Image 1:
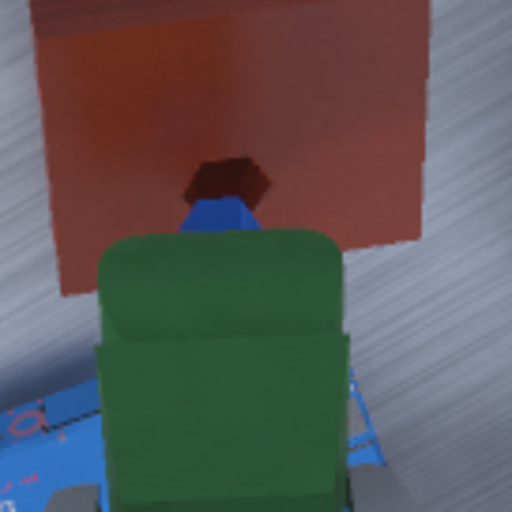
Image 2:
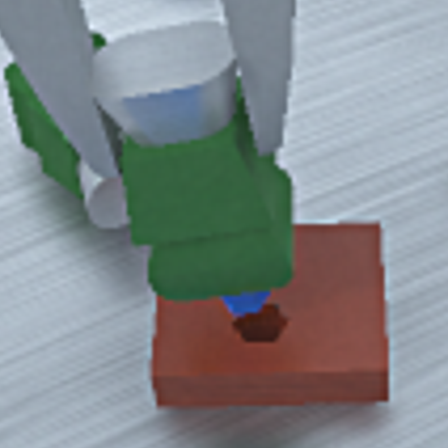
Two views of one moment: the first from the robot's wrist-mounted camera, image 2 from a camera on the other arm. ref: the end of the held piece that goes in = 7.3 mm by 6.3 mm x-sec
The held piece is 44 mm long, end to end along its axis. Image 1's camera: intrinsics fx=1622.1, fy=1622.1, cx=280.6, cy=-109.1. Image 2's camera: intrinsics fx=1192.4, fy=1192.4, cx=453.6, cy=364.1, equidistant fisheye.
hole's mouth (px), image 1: (227, 192)
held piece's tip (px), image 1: (219, 225)
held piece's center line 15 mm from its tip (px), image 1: (223, 351)
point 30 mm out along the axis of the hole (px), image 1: (304, 451)
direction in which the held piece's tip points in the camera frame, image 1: [-0.05, -0.48, 0.87]
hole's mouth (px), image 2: (260, 321)
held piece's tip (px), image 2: (246, 297)
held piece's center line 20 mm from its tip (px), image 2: (210, 200)
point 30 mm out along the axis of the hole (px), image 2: (245, 174)
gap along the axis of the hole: 4.9 mm
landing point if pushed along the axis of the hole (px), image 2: (249, 318)
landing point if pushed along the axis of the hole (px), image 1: (209, 190)
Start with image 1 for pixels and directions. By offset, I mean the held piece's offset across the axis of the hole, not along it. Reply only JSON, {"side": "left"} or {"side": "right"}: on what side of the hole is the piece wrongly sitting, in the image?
{"side": "left"}
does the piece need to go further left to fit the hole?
no
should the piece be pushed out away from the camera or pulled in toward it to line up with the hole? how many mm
pushed out away from the camera, 0.9 mm
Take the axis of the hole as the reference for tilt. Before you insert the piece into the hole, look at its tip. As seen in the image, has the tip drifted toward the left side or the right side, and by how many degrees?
The right side, 9 degrees
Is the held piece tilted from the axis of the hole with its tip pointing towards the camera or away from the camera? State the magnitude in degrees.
2 degrees away
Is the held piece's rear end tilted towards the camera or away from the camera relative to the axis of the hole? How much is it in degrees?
2 degrees towards
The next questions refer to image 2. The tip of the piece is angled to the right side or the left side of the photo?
It is angled to the right side.
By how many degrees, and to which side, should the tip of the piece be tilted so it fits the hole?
9° to the left
